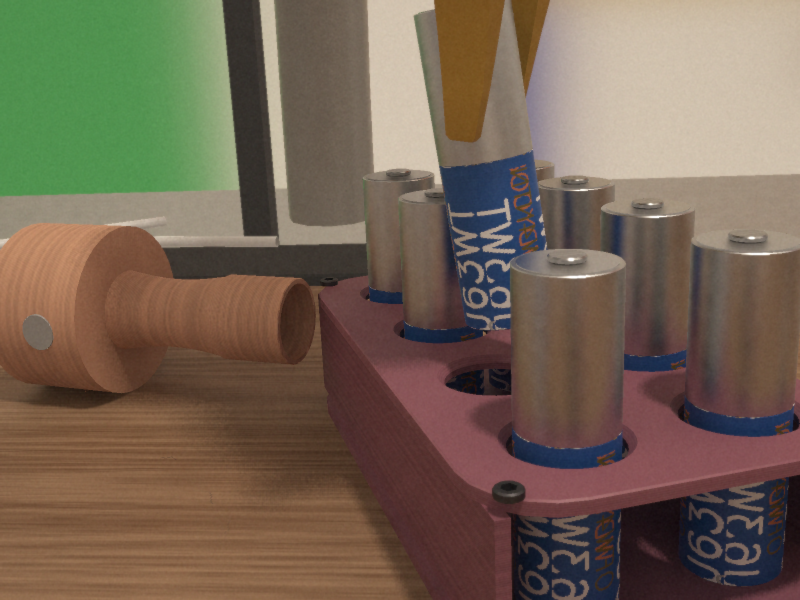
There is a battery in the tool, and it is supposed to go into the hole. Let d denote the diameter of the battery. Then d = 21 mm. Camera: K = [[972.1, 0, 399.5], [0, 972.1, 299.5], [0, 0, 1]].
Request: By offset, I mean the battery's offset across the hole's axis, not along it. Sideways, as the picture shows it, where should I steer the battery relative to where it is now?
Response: Further left
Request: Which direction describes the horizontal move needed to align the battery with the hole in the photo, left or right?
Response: Left
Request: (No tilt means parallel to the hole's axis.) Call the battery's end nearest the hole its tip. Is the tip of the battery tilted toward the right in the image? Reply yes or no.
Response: yes
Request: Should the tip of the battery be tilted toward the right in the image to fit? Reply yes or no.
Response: no
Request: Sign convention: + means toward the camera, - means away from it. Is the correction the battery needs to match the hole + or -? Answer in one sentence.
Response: The correction is +.
